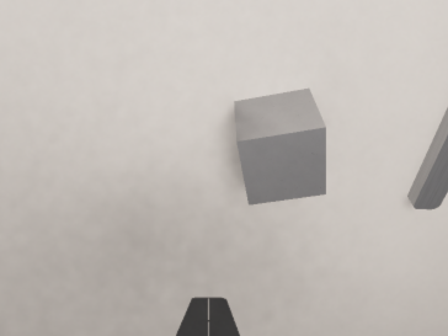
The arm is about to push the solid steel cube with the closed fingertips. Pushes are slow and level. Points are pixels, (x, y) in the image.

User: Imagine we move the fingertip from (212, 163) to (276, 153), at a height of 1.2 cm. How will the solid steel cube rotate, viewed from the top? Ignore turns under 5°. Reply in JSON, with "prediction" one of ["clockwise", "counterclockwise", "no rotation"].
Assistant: {"prediction": "counterclockwise"}
